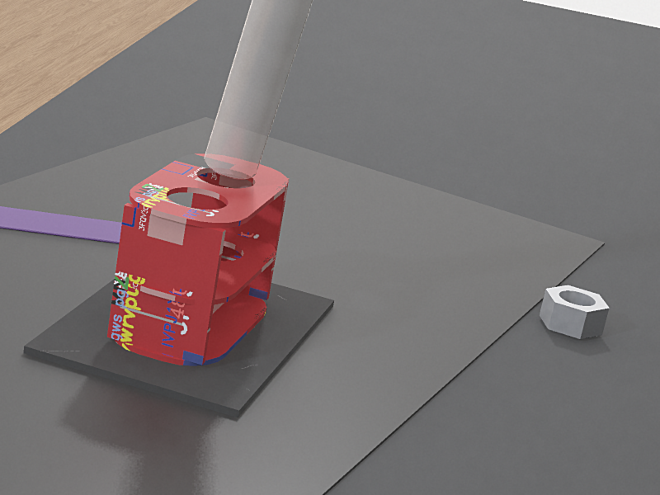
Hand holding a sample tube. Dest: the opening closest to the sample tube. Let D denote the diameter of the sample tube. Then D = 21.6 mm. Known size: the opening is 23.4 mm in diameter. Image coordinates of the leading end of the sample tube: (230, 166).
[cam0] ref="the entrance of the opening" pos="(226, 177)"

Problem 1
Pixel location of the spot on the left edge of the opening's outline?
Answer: (196, 173)
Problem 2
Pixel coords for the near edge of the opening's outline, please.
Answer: (224, 187)
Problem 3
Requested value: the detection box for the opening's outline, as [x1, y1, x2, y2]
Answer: [196, 167, 255, 188]
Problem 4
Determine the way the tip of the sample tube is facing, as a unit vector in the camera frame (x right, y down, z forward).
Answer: [-0.30, 0.83, 0.47]
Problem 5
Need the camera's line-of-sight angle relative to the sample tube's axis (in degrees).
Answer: 64
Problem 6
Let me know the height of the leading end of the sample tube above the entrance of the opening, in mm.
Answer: 5.1
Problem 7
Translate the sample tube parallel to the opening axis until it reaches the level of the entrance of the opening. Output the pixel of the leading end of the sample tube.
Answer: (228, 178)
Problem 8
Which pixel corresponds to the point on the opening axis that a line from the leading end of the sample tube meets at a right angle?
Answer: (227, 165)
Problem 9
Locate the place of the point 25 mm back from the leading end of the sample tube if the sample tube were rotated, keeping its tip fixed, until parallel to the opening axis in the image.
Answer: (239, 105)
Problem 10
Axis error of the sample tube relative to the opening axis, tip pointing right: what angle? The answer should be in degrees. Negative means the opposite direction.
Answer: -8
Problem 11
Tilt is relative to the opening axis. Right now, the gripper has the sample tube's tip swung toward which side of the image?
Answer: Left
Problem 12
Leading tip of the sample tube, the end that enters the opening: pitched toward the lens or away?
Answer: Away
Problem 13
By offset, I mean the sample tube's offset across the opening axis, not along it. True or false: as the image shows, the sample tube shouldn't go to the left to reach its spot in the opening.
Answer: False
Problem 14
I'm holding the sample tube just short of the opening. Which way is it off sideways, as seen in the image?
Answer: Right.
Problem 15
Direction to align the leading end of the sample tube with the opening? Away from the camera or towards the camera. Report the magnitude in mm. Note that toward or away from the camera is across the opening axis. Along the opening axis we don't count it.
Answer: 0.5 mm away
